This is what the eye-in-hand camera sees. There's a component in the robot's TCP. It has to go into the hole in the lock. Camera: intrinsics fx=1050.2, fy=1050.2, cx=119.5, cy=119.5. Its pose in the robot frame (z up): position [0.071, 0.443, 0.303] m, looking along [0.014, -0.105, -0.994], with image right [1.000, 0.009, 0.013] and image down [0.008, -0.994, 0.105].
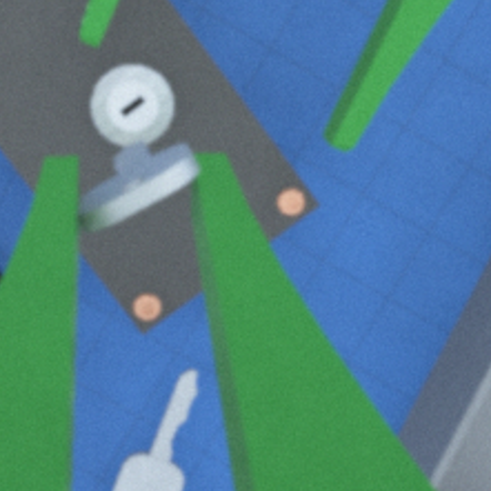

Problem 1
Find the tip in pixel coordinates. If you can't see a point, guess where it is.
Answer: (129, 150)

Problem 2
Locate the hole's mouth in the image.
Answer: (132, 106)

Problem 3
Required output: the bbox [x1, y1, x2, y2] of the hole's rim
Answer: [119, 94, 146, 117]

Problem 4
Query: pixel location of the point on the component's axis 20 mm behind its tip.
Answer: (132, 167)

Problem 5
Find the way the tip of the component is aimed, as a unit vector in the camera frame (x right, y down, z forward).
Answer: [-0.02, -0.11, 0.99]

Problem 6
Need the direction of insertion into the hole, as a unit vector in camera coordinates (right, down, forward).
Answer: [-0.01, -0.10, 0.99]

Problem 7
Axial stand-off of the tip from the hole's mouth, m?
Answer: Hard to tell from nearly end-on: about 0.047 to 0.074 m. A side view would settle it.

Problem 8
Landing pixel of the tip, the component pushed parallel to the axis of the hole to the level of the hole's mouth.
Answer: (123, 113)

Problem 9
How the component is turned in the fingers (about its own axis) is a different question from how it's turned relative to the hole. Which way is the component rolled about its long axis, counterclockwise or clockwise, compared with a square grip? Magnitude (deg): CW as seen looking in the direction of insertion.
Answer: 28 deg counterclockwise

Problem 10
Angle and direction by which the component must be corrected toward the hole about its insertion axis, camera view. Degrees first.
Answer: 8° counterclockwise

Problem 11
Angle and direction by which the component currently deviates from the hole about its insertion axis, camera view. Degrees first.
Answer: 8° clockwise

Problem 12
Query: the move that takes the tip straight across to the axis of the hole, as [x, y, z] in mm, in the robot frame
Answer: [2.2, 1.7, 0.0]

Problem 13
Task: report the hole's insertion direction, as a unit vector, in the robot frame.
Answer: [0.00, 0.00, -1.00]

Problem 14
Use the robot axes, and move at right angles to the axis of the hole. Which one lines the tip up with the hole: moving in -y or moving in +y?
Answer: +y

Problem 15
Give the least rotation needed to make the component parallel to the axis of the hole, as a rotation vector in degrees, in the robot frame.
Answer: [0, 0, 0]
